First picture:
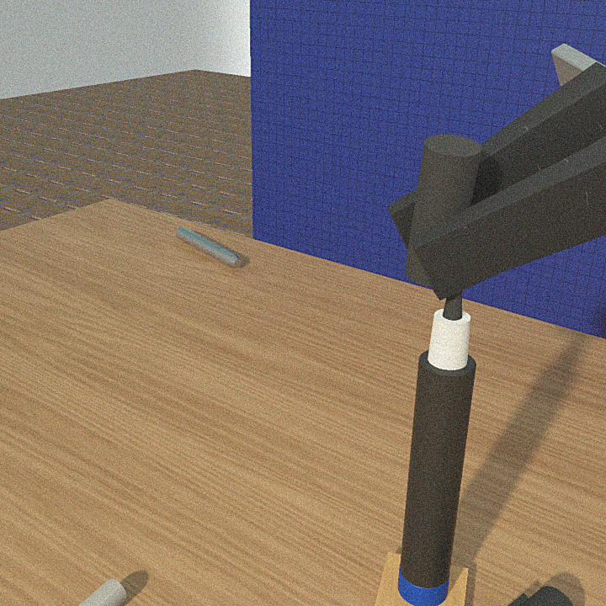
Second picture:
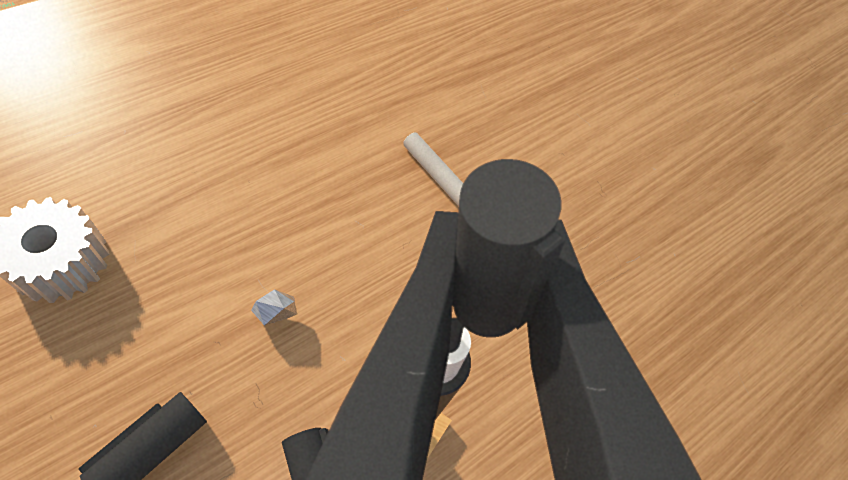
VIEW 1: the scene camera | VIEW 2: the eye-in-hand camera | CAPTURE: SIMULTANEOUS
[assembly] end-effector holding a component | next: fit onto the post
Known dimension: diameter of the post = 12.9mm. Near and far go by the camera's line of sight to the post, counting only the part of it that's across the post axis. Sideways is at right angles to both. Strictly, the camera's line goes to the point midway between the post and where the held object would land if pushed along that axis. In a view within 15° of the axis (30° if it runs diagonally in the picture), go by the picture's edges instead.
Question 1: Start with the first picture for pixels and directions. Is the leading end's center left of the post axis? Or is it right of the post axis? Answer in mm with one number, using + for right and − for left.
-8.3

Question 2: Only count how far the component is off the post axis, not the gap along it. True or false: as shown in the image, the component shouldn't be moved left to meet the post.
True

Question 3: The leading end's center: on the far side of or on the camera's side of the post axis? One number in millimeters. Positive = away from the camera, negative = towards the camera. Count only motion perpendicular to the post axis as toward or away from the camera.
4.0

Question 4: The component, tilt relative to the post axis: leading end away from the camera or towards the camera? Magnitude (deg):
8° away

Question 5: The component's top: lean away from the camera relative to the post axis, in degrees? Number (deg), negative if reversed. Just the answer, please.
-8

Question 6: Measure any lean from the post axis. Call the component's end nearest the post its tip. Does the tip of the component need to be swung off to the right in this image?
Yes.

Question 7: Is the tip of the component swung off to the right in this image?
No.

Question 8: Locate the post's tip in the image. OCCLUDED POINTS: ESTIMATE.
(455, 285)

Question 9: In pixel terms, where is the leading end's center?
(430, 274)

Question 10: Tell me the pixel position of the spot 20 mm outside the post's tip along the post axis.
(462, 225)

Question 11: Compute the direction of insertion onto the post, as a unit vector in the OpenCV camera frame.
[-0.01, 0.91, 0.42]

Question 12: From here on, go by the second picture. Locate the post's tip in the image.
(455, 325)

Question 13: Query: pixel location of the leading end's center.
(488, 303)

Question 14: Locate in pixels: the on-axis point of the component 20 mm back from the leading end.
(496, 264)

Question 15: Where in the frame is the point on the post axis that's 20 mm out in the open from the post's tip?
(474, 290)

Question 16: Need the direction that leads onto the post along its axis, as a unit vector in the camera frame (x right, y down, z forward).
[-0.14, 0.47, 0.87]

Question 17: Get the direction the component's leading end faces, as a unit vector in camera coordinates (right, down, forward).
[0.02, 0.48, 0.88]

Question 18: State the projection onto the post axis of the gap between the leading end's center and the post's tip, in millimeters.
1.4

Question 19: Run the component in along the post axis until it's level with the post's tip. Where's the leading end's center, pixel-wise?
(487, 305)

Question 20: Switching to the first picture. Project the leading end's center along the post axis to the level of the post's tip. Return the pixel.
(429, 278)

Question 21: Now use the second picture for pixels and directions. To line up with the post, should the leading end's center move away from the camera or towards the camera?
towards

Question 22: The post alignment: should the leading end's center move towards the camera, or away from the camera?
towards
